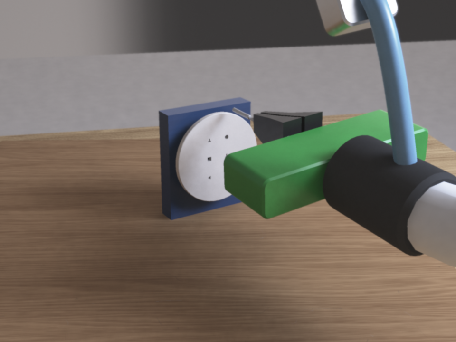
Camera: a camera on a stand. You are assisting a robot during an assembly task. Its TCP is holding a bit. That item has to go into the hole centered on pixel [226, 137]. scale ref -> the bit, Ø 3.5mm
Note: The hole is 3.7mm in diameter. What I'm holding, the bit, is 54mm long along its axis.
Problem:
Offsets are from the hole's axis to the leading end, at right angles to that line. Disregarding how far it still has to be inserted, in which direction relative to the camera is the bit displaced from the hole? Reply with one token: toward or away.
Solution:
toward

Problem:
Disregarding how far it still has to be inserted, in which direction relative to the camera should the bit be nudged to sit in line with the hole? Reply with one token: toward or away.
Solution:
away

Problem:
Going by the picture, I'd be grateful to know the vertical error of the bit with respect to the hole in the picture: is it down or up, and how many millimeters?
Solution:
Up, 23.8 mm

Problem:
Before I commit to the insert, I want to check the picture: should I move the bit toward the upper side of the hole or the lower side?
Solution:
Move it toward the lower side in the picture.

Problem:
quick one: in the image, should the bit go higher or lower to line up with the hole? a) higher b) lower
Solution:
b
